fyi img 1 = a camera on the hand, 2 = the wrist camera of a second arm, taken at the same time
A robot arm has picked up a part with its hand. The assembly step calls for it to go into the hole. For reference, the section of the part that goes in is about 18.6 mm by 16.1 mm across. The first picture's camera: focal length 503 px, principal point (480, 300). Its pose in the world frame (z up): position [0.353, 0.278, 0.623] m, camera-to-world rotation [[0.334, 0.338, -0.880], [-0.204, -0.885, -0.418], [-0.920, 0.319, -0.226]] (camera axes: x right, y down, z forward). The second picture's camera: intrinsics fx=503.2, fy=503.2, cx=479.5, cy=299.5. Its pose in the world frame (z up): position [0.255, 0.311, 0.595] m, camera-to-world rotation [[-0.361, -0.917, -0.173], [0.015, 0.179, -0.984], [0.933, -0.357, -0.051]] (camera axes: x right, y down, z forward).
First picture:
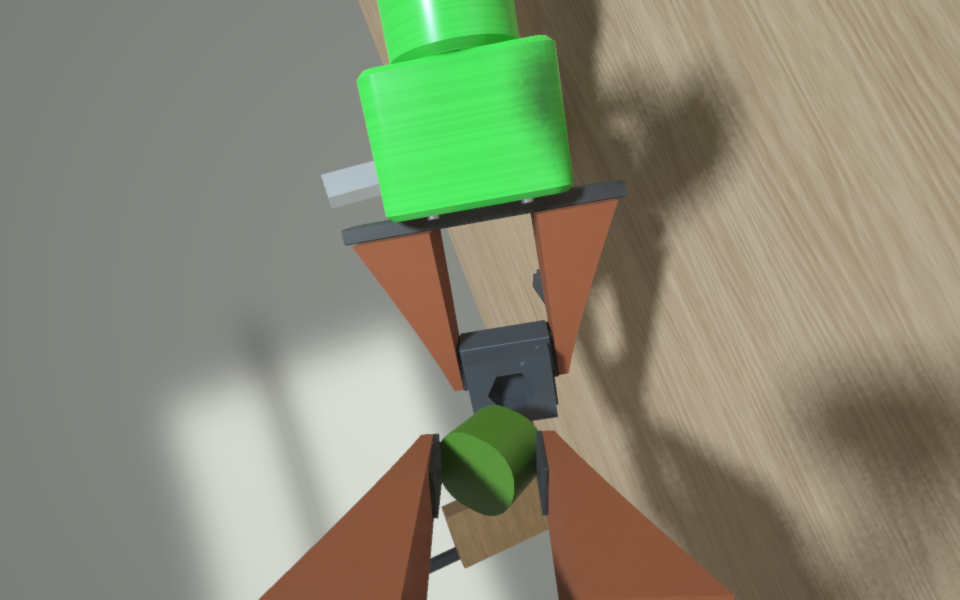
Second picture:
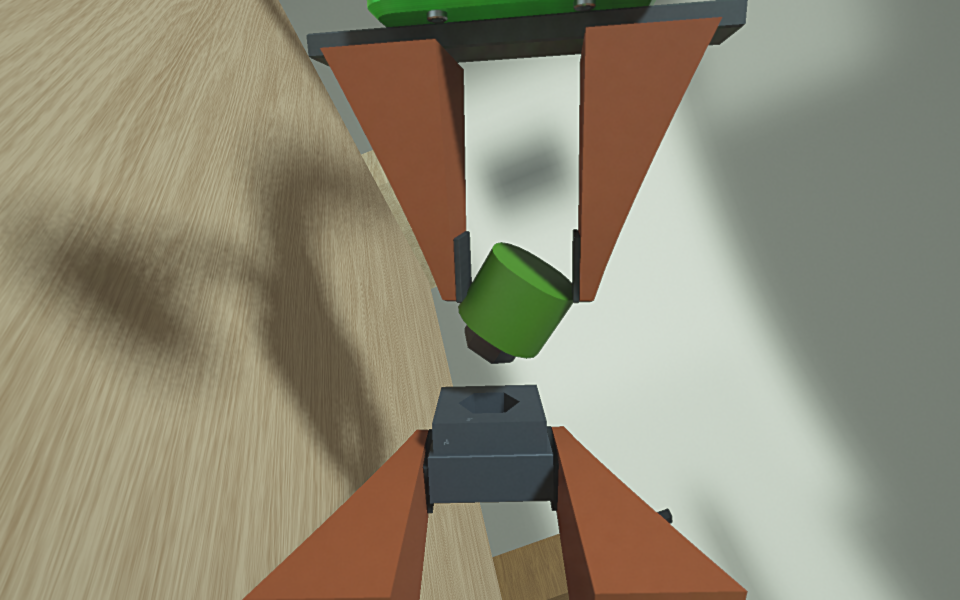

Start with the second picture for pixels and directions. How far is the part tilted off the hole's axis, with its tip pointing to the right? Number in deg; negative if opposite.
-30
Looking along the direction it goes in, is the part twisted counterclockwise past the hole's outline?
No.
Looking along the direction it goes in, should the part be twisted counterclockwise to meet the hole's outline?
Yes.
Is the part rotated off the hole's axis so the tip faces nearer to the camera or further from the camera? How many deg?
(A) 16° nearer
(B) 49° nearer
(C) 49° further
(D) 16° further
D
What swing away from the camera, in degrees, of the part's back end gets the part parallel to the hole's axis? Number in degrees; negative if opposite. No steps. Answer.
16
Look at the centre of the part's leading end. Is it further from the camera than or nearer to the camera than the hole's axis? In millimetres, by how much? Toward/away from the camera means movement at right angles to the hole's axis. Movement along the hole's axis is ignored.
5.9 mm further
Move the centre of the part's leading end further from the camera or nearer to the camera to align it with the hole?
Nearer
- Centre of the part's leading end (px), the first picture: (517, 432)
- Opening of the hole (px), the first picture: (512, 392)
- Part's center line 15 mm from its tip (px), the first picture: (497, 451)
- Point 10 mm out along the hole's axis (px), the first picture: (513, 408)
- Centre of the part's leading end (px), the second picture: (487, 347)
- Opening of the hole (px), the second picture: (489, 402)
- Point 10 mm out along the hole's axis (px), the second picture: (488, 371)
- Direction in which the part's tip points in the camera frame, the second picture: [-0.47, 0.79, 0.40]
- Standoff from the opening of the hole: 16.2 mm
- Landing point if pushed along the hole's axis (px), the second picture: (488, 395)
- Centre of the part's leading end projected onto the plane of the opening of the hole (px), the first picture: (514, 404)
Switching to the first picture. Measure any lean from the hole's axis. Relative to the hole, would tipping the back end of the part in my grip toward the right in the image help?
Yes
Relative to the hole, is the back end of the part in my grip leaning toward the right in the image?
No
